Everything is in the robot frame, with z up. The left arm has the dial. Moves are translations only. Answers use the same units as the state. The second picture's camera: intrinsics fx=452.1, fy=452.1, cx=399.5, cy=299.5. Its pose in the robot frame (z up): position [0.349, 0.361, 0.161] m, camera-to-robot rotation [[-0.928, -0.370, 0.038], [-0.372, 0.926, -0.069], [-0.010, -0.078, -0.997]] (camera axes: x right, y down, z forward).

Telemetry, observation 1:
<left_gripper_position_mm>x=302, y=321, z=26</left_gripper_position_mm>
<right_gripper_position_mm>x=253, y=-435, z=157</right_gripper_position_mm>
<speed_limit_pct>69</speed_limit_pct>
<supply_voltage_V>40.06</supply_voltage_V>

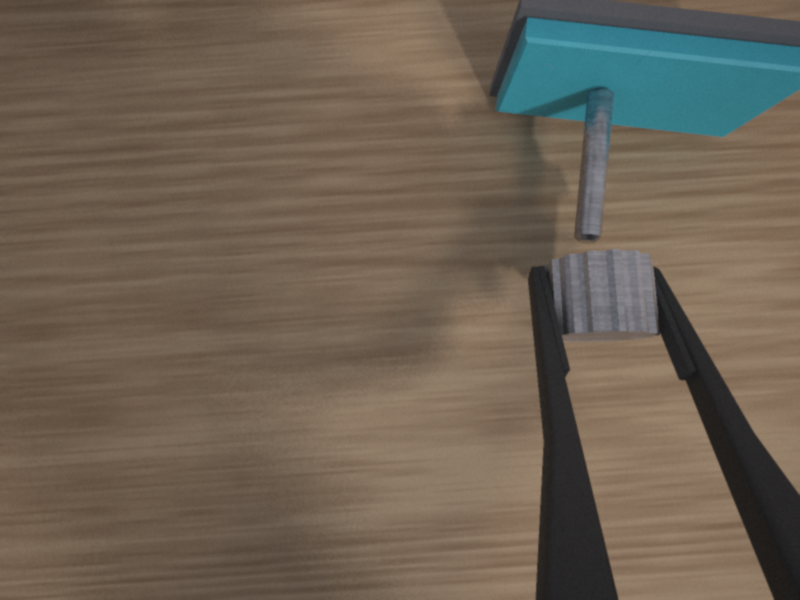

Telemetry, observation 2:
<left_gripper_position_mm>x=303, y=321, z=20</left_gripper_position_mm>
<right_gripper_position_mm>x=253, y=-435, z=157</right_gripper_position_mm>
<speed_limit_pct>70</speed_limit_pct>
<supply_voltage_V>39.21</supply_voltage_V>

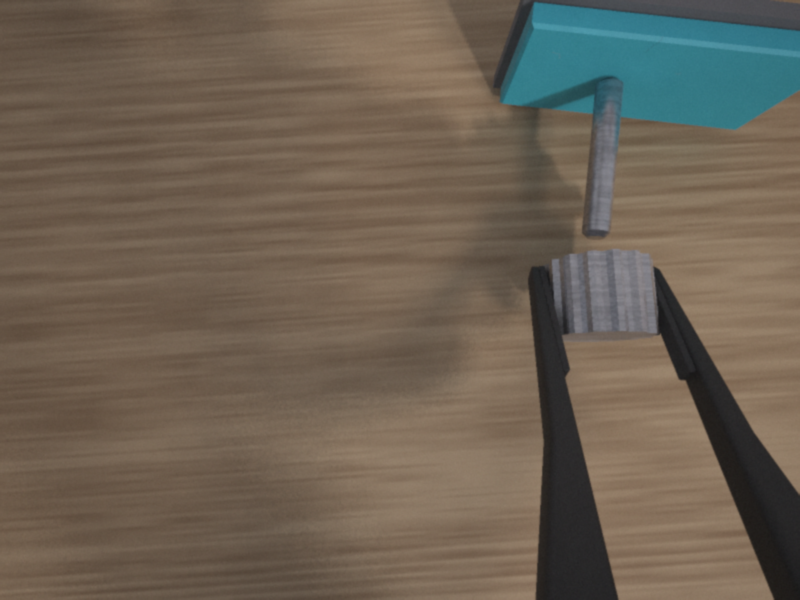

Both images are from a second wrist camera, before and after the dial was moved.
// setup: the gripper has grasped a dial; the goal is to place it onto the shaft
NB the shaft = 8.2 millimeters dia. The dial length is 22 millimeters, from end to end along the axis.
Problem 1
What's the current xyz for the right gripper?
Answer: x=253, y=-435, z=157
